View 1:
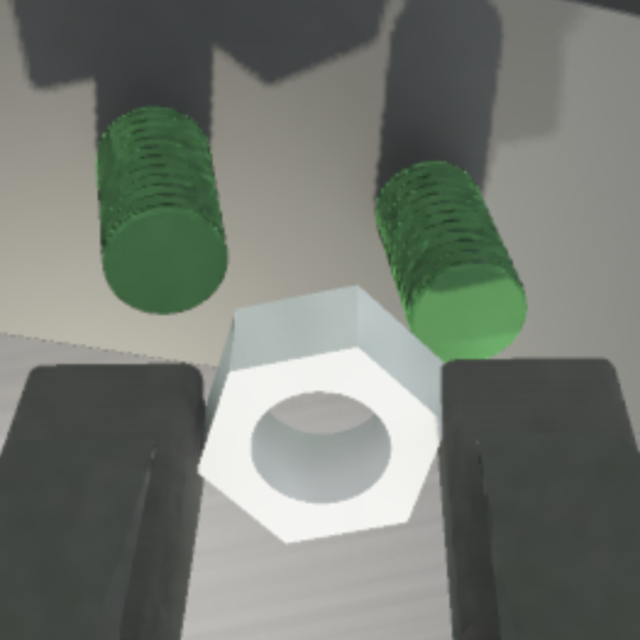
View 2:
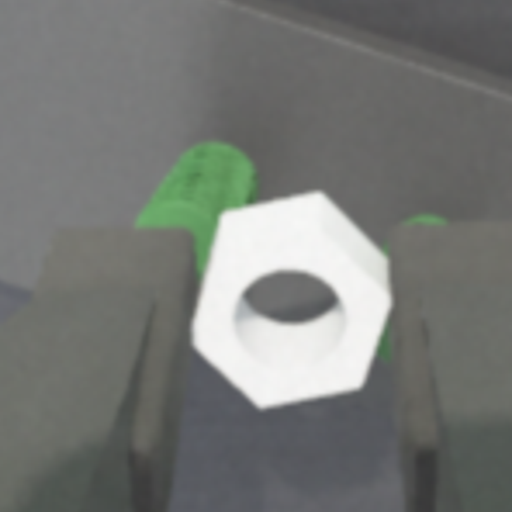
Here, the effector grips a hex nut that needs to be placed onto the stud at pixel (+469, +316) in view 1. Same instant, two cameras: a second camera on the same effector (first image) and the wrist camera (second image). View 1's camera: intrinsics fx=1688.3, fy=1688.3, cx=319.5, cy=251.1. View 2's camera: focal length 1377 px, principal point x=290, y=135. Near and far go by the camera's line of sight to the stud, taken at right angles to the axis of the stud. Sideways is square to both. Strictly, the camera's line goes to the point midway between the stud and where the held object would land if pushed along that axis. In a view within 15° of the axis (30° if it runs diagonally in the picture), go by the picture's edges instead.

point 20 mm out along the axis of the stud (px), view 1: x=547, y=519
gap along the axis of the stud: 5.0 mm
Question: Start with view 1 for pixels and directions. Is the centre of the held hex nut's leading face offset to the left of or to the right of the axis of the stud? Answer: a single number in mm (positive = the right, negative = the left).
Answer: -10.0
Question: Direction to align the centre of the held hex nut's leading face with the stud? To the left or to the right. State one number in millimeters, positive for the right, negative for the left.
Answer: 10.0
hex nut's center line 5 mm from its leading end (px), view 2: x=290, y=308
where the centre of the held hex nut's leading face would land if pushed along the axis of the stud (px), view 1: x=311, y=335
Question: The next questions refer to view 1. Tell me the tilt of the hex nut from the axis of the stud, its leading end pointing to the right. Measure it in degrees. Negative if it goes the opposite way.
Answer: 8.4
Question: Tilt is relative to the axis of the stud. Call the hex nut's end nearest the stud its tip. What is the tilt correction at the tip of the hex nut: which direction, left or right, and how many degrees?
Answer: Left, 8.4°
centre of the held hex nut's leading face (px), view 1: x=322, y=380
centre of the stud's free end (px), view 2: x=177, y=246
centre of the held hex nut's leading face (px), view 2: x=291, y=278
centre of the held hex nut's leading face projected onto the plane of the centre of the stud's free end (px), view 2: x=302, y=251
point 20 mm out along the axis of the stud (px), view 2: x=103, y=368
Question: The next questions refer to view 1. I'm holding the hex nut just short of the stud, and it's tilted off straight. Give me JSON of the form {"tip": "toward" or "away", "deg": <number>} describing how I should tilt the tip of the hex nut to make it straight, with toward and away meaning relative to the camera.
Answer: {"tip": "toward", "deg": 2.5}
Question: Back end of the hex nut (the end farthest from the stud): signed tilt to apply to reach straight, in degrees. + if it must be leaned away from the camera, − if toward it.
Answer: 2.5°
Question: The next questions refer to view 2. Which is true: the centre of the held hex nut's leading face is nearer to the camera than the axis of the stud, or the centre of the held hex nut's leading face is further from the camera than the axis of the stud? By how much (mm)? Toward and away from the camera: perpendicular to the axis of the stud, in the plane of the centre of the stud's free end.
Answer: nearer, 4.7 mm
